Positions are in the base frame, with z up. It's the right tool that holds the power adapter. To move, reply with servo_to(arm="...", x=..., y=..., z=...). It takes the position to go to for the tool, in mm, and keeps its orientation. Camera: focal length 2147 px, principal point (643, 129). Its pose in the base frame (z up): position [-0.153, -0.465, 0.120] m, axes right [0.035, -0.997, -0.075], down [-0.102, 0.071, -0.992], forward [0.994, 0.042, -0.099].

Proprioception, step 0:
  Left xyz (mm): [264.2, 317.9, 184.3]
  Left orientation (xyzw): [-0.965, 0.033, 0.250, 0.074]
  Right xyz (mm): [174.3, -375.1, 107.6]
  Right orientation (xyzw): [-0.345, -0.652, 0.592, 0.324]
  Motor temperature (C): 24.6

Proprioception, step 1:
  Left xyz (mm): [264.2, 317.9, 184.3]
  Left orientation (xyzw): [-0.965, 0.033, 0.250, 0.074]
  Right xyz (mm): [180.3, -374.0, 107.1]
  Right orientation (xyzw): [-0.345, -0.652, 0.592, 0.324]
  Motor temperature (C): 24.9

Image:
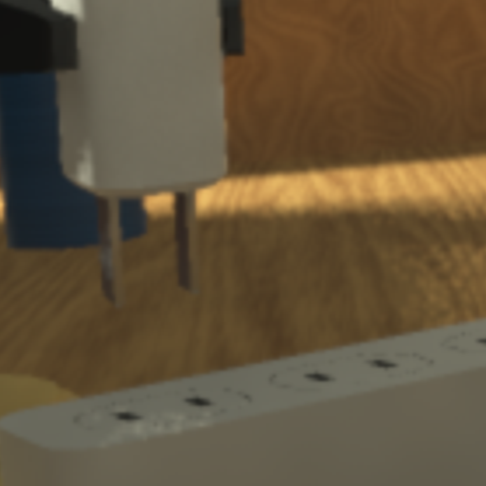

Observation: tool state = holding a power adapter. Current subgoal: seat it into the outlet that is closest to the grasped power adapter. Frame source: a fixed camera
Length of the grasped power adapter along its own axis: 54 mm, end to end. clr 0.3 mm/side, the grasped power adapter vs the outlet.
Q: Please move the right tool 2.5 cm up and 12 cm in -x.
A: servo_to(arm="right", x=60.3, y=-374.0, z=132.1)
